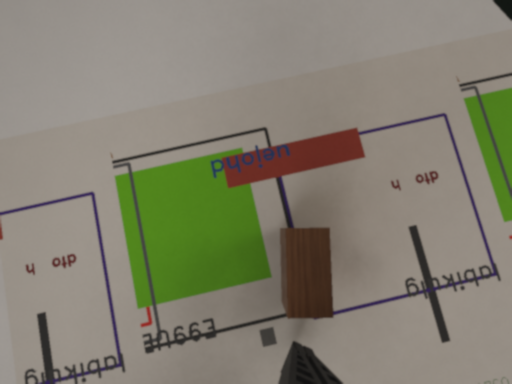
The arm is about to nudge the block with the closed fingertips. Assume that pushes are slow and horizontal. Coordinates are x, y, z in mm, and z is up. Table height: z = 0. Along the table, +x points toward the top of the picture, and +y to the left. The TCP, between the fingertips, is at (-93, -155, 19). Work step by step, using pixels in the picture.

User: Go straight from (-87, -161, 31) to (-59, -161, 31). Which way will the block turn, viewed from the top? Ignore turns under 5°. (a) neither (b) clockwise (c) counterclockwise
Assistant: Center of mass: (303, 267)
Path: (309, 360) to (307, 309)
The line of the push goes through the center of mass.
That leaves almost no lever to turn it.
Answer: a
